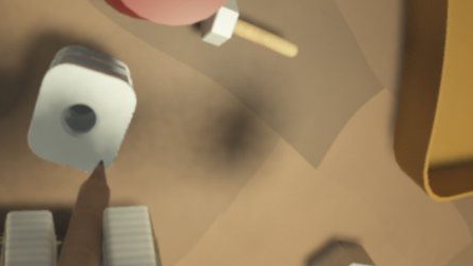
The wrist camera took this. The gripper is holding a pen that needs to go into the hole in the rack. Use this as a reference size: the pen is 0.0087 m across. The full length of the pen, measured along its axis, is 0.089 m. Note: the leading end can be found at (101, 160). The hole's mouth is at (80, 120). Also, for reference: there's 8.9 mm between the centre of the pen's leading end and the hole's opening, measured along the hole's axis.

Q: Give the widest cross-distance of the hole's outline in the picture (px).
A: 33
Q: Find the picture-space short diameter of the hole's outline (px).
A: 30
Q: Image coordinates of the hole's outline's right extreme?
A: (96, 121)
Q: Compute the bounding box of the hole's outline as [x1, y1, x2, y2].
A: [63, 104, 96, 135]
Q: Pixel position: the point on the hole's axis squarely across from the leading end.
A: (78, 130)
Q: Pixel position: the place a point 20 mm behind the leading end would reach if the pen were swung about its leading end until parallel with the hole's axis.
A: (101, 195)
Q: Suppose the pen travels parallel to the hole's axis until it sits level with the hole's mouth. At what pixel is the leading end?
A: (101, 148)
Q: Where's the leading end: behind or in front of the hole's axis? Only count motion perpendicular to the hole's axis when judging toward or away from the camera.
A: behind
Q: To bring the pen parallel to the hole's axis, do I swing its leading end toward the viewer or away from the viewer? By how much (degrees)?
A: 0°
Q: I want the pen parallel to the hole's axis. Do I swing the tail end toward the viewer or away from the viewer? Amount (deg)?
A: 0°
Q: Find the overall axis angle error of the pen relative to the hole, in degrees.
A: 6
